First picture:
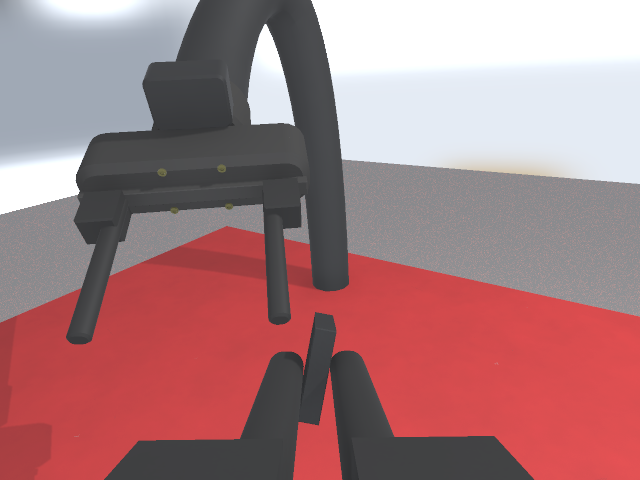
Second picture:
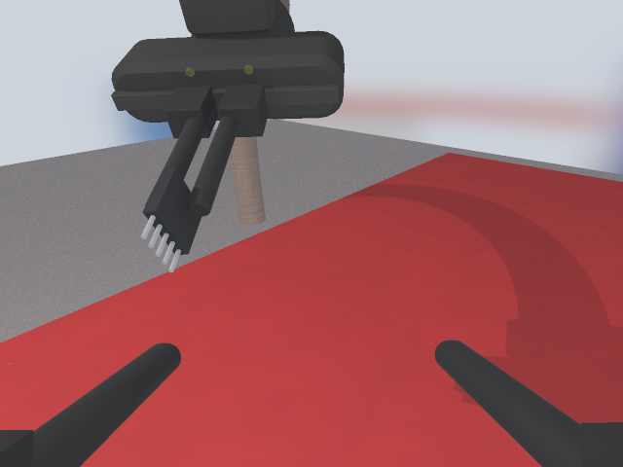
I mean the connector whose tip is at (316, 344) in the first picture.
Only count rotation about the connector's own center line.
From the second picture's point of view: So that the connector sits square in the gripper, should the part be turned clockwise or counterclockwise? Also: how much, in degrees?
clockwise, 11°
